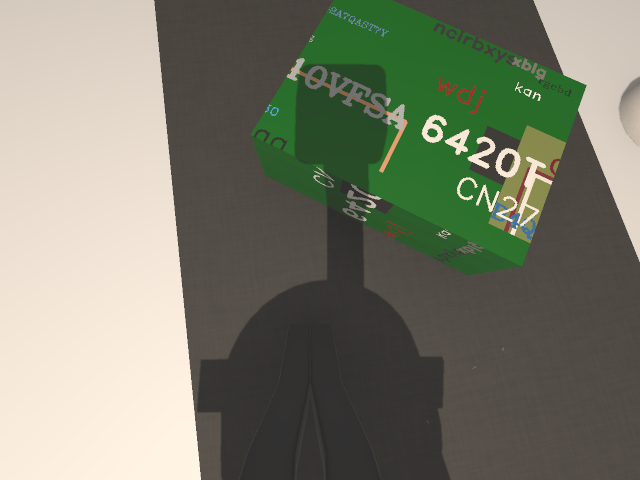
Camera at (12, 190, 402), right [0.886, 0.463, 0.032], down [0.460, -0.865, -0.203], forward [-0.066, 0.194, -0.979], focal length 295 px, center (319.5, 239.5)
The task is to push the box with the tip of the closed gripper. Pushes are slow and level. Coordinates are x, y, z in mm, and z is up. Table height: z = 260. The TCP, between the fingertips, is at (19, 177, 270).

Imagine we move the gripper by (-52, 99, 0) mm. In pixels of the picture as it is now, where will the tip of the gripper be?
(311, 103)

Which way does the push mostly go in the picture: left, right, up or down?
up

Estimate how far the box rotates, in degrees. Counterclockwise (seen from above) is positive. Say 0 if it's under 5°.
-35

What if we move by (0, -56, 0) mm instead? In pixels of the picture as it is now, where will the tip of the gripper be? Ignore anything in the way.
(243, 466)
